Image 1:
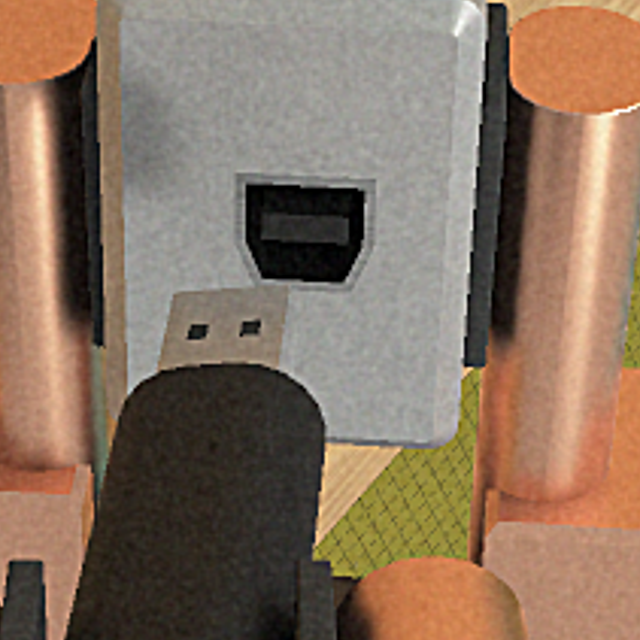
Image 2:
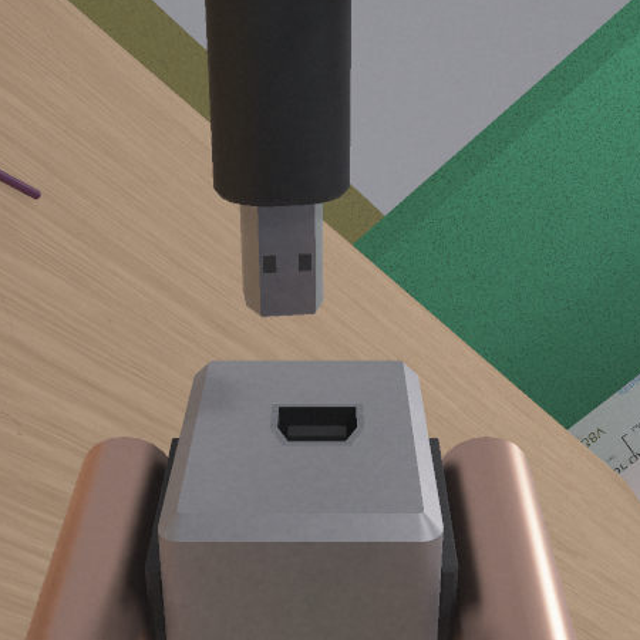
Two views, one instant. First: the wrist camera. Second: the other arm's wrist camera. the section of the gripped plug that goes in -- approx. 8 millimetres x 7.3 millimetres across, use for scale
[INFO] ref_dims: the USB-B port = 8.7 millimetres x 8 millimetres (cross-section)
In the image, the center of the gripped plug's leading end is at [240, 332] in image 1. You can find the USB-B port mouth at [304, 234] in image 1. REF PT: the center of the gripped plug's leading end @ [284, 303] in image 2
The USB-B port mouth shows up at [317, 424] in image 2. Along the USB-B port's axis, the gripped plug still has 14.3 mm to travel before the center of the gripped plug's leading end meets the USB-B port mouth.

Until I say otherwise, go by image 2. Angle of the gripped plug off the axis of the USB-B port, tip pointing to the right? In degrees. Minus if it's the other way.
0

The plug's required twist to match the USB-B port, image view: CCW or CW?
CW

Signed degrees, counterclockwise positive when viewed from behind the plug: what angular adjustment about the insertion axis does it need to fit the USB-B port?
-9
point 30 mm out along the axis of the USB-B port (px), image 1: [270, 466]
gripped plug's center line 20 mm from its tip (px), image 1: [209, 501]
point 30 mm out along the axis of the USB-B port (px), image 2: [316, 154]
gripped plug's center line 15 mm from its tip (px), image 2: [281, 161]
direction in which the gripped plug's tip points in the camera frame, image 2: [0.00, 0.90, 0.44]
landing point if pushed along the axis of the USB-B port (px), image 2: [286, 423]
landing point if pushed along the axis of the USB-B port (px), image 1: [258, 230]
